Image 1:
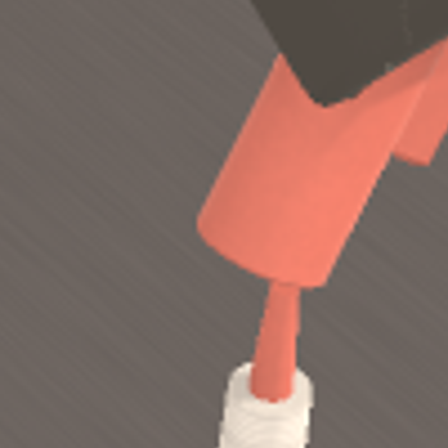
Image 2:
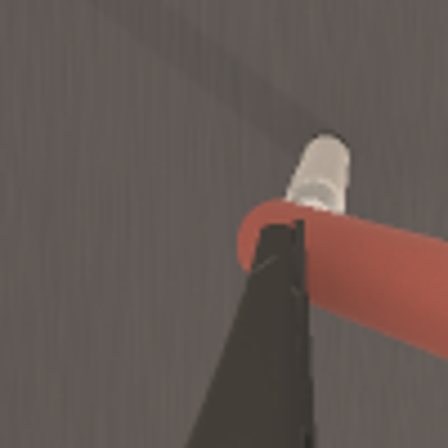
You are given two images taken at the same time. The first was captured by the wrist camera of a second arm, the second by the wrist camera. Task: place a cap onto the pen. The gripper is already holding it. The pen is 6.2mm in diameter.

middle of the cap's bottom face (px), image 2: (275, 242)
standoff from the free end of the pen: 4.1 mm
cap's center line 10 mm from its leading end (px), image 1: (327, 118)
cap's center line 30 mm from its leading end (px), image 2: (422, 291)
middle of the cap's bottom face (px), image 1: (258, 255)
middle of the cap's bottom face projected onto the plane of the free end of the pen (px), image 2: (278, 236)
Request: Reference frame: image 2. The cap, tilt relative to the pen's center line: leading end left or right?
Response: left
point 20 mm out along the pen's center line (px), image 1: (321, 34)
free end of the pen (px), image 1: (285, 286)
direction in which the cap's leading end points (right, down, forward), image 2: [-0.44, -0.19, 0.88]
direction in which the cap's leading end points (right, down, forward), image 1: [-0.38, 0.84, 0.38]
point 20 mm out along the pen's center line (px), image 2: (297, 270)
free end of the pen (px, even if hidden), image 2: (306, 235)
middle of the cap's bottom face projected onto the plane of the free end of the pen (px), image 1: (251, 303)
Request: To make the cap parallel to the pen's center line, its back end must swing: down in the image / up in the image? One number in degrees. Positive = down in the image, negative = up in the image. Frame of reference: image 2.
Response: 1
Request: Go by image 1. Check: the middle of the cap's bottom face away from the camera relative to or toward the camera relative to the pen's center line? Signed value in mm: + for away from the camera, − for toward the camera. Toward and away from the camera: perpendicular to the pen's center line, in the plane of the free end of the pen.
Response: -2.3
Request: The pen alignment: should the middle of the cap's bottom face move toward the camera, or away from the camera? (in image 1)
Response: away
